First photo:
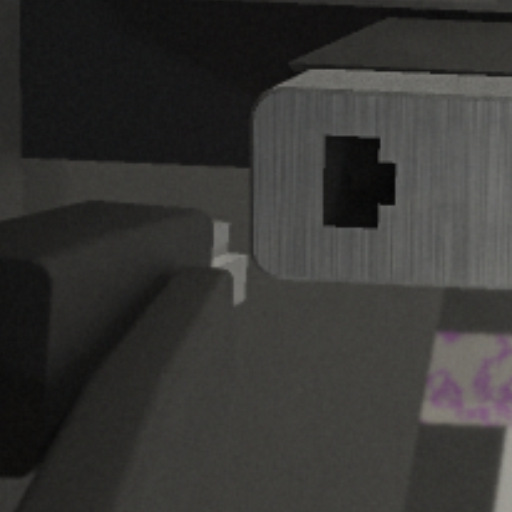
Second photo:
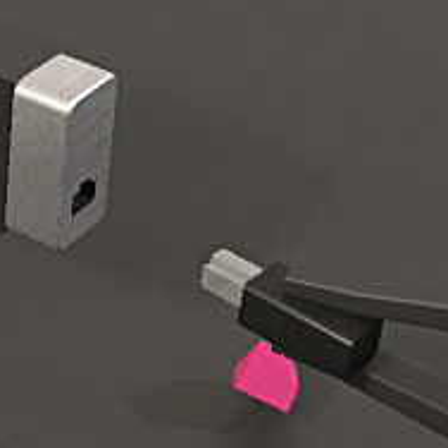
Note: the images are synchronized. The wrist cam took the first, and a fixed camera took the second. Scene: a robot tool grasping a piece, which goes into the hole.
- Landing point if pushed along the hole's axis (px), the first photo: (308, 190)
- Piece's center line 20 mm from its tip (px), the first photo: (119, 303)
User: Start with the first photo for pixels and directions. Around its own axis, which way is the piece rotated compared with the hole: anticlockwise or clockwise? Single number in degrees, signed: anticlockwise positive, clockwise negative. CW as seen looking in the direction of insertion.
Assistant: -2
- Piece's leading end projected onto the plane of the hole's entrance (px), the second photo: (84, 212)
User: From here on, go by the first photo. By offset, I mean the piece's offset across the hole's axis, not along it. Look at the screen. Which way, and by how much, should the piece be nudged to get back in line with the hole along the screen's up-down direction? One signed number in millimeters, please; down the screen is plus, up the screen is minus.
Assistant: -1.1 mm
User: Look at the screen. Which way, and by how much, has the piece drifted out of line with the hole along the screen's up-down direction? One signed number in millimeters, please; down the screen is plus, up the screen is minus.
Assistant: +1.1 mm
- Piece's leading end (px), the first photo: (195, 273)
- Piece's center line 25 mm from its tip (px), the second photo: (287, 307)
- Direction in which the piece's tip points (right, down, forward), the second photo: [-0.78, -0.34, 0.53]
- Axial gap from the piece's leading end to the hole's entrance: 43.8 mm
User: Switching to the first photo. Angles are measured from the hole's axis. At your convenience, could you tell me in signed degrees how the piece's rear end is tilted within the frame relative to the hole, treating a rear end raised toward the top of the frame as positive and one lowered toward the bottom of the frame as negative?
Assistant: +6°
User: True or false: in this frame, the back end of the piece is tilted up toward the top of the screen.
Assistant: True
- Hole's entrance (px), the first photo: (351, 182)
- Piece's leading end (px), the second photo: (214, 267)
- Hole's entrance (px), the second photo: (83, 198)
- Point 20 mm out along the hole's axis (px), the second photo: (141, 222)
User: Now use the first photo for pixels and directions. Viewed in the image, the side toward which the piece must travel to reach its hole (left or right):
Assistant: Right
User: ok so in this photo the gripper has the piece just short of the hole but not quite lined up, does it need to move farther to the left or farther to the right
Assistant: farther to the right
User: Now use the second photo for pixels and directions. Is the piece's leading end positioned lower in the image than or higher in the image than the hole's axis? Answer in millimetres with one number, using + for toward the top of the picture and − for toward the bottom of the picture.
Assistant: -3.8
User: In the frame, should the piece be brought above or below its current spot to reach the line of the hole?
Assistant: Above
